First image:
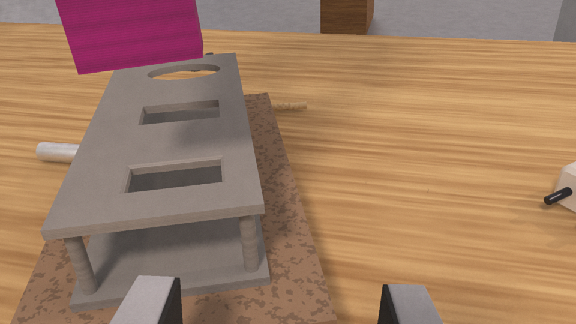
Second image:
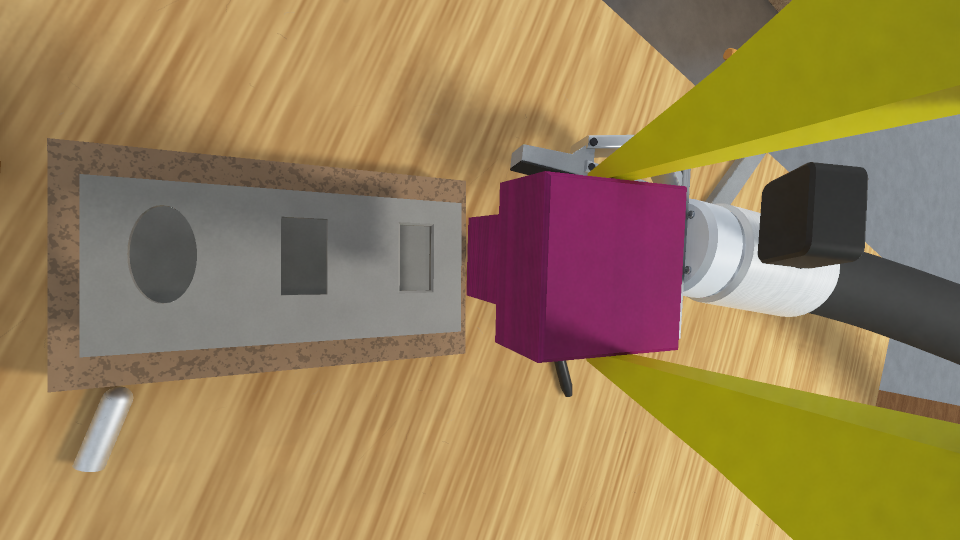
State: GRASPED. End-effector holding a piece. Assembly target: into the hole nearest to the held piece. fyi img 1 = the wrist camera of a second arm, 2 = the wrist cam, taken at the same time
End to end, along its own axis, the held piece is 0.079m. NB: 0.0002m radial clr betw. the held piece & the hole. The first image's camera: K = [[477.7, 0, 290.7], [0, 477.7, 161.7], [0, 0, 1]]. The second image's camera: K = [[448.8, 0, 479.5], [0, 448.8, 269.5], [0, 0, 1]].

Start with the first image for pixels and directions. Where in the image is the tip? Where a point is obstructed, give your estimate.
[144, 58]
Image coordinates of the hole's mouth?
[174, 173]
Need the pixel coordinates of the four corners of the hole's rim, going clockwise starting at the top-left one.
[129, 166], [220, 156], [221, 180], [123, 191]
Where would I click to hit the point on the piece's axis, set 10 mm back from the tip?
[135, 19]
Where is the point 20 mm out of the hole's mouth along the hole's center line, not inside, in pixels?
[164, 118]
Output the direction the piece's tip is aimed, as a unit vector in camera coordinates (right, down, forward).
[0.10, 0.88, 0.47]
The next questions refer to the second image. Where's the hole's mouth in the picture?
[416, 258]
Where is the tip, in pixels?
[484, 256]
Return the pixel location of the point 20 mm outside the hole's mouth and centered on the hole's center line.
[431, 257]
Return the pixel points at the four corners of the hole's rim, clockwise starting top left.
[400, 224], [432, 225], [431, 290], [400, 291]
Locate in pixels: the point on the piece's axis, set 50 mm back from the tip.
[554, 263]
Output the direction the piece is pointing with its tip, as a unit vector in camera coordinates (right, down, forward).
[-0.40, -0.06, 0.91]
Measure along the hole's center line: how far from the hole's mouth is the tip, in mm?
43.9 mm
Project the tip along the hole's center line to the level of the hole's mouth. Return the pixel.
[442, 258]
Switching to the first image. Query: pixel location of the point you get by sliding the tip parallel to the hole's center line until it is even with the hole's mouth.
[172, 195]
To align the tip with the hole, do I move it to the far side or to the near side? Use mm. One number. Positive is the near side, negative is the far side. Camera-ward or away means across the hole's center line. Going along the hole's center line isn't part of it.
-13.2
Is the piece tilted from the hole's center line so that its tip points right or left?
Right
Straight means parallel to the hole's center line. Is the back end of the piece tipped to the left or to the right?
left
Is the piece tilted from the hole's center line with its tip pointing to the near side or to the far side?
Near side
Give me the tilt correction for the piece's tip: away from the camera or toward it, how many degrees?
Away from the camera, 3.9°
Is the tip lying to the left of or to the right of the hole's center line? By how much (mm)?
Left, 2.0 mm
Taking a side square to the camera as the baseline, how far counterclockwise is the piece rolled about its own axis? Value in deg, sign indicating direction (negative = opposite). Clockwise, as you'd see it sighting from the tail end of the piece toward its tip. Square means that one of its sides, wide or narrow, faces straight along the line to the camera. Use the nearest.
-9.7
